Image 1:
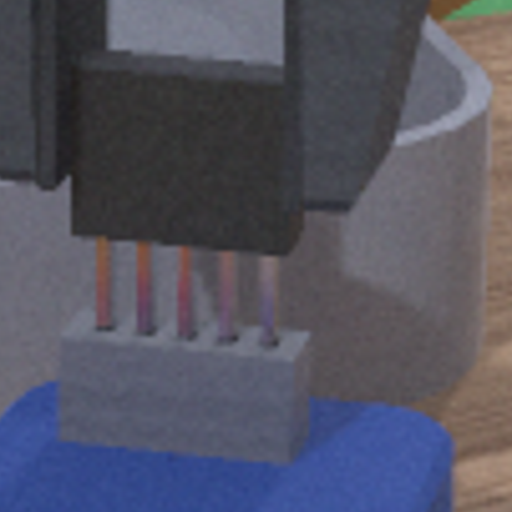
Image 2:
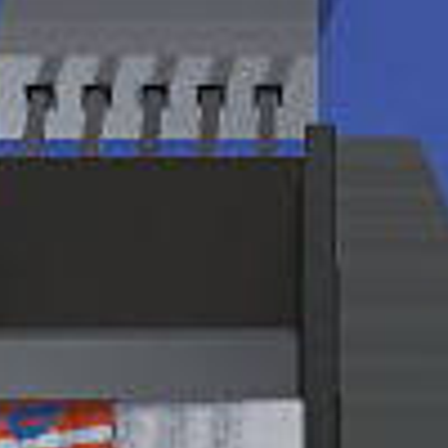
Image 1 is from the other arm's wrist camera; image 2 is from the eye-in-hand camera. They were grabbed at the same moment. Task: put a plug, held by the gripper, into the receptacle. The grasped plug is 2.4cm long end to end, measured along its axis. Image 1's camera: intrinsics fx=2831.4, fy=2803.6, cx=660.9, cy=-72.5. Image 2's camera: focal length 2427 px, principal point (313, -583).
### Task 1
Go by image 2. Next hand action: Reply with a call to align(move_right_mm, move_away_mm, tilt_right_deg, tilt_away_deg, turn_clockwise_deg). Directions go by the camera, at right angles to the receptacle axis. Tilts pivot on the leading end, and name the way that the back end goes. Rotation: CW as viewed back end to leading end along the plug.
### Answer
align(0.0, 0.0, 0, 0, 0)
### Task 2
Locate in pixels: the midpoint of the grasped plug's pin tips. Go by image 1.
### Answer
(186, 332)
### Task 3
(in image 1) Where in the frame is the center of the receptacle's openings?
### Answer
(186, 334)
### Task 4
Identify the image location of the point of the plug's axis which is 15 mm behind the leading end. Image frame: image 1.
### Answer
(187, 165)
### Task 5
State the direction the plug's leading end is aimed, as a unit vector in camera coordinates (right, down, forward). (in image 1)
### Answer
[-0.05, 0.96, 0.26]
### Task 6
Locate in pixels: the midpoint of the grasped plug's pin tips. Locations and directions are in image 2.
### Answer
(154, 99)
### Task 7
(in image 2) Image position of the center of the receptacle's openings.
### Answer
(154, 97)
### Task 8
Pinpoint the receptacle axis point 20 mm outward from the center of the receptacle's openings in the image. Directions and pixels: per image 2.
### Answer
(131, 319)
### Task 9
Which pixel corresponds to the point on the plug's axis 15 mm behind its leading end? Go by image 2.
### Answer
(137, 258)
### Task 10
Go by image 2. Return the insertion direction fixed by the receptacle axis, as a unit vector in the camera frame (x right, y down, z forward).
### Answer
[0.00, -0.33, 0.94]
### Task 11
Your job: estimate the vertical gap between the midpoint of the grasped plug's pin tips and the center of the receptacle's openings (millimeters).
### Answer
0.2
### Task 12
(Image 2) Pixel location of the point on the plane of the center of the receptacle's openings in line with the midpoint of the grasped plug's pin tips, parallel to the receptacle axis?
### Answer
(154, 98)
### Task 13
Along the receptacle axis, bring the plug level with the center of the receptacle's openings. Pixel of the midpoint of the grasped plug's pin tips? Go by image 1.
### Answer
(186, 334)
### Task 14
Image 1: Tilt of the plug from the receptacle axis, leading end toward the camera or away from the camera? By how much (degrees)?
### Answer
0°
